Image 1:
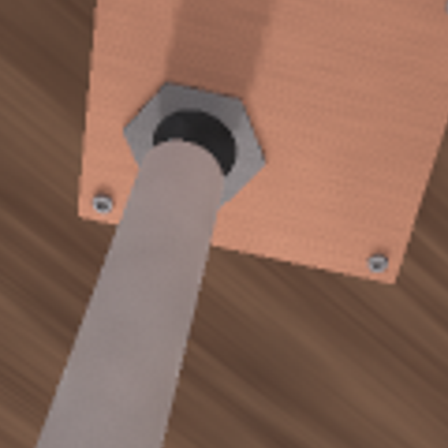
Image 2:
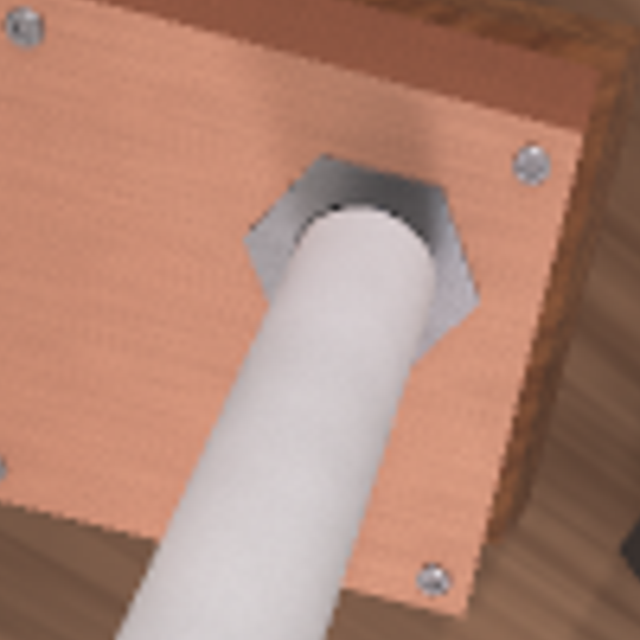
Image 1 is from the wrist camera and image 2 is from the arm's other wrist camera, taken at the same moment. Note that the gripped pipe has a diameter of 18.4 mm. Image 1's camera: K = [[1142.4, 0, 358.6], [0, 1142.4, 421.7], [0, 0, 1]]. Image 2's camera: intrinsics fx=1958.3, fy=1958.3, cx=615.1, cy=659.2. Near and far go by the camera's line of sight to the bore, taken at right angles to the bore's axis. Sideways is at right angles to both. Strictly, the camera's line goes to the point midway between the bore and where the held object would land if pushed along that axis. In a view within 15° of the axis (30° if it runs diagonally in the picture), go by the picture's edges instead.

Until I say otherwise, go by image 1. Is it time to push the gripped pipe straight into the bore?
Not yet. Tilt the gripped pipe's tail end 4° away from the camera, pivoting on its tip. Shift the gripped pipe 1.0 mm right and 3.5 mm towards the camera. Then slide it straight in.
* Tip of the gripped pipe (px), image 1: [181, 179]
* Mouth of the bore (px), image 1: [194, 148]
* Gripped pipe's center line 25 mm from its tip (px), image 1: [164, 237]
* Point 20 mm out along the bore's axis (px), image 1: [182, 196]
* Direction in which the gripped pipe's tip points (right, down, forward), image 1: [0.02, -0.63, 0.78]
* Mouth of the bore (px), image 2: [361, 270]
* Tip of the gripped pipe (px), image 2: [364, 274]
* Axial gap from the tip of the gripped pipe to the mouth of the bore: 8.3 mm
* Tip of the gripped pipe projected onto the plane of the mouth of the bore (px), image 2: [375, 250]
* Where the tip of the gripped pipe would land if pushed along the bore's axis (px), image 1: [186, 160]
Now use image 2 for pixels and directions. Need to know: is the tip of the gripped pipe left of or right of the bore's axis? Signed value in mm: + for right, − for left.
+0.5
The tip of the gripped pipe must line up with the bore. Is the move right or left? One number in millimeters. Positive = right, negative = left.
-0.5
